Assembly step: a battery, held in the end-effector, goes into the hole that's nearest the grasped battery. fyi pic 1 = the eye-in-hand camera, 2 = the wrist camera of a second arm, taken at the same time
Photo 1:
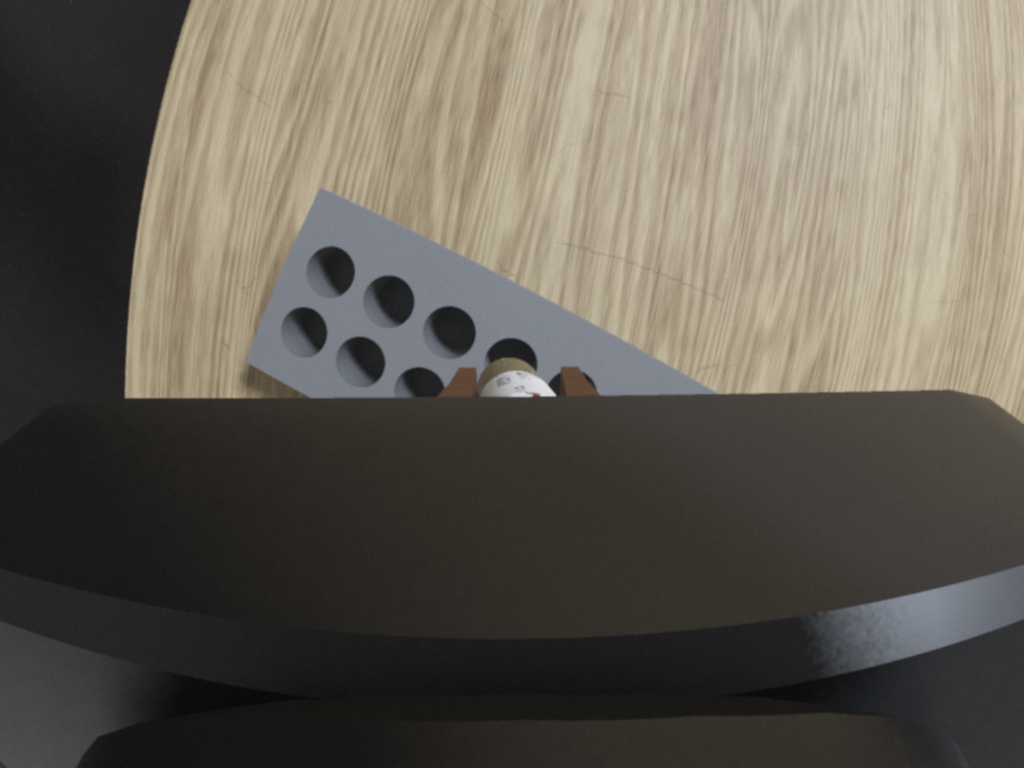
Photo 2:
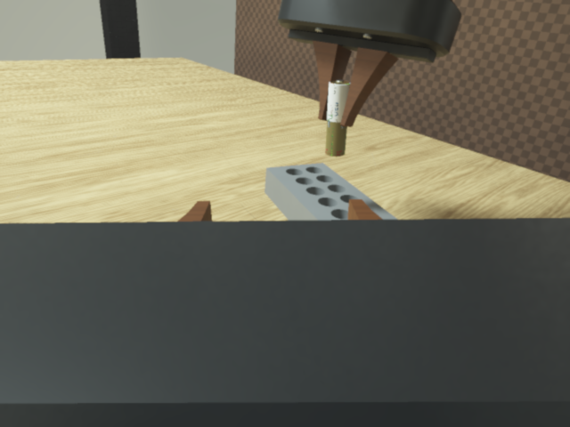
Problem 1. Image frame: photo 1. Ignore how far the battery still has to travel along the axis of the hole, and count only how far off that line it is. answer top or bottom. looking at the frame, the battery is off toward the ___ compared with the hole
top
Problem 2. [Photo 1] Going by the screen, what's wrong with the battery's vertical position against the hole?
It's high
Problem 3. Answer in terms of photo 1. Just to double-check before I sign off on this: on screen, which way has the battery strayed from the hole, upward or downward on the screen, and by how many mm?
Upward, 0.7 mm
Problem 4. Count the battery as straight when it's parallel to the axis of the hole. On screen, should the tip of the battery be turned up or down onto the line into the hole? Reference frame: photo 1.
up
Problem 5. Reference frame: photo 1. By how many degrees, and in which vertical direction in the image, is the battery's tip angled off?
3° down
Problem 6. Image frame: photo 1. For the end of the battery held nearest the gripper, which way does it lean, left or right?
right
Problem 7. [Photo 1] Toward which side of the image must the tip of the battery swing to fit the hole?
Right
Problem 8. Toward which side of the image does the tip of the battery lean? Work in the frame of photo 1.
Left
